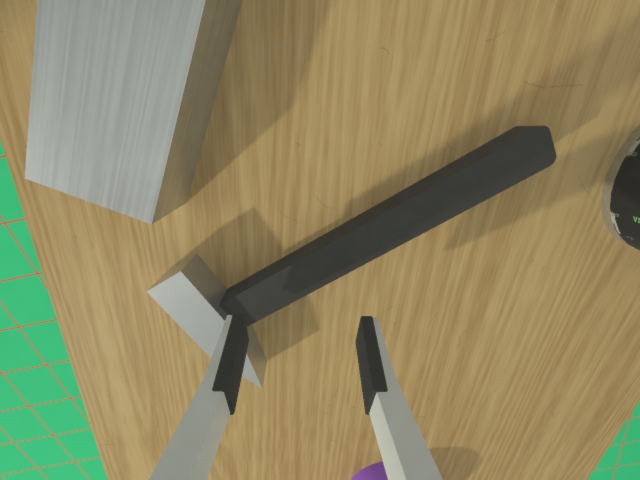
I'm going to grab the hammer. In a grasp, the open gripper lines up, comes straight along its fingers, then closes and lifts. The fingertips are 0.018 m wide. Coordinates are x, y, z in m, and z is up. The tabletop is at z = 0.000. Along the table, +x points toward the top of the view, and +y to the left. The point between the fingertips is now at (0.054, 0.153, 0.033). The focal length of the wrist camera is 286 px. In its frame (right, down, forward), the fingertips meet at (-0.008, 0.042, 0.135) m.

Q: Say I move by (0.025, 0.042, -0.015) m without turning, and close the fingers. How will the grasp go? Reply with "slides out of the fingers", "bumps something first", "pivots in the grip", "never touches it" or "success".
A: bumps something first
